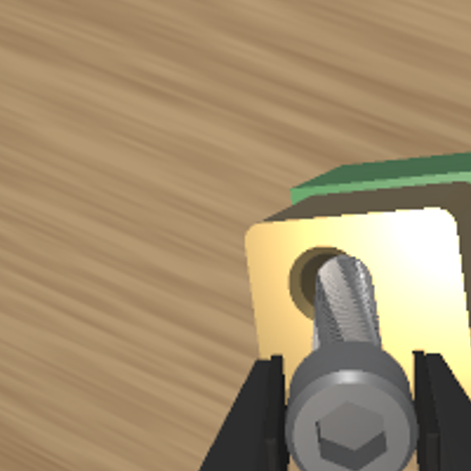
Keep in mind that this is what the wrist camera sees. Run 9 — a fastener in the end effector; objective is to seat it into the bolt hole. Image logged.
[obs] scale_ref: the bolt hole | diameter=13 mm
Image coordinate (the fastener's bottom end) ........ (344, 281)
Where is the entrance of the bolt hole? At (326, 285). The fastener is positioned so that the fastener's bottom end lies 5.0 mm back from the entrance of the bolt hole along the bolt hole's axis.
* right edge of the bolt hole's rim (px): (356, 287)
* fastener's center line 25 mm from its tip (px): (346, 330)
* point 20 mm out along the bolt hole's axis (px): (297, 310)
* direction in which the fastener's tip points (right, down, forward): [0.03, -0.19, 0.98]
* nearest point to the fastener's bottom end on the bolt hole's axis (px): (319, 291)
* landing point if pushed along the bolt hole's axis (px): (350, 275)

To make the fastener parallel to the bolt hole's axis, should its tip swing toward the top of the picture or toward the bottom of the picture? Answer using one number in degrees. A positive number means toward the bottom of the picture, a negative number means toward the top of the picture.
6

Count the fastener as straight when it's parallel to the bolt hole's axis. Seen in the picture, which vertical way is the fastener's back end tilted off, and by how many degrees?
Down, 6°

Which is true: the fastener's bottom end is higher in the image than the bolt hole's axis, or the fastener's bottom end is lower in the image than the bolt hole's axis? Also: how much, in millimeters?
2.4 mm higher

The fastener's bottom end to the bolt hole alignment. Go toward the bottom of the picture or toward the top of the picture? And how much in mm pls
2.4 mm down

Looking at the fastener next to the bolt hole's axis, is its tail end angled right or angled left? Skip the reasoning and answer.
right

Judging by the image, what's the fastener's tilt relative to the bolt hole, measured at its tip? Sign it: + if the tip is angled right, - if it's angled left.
-16°
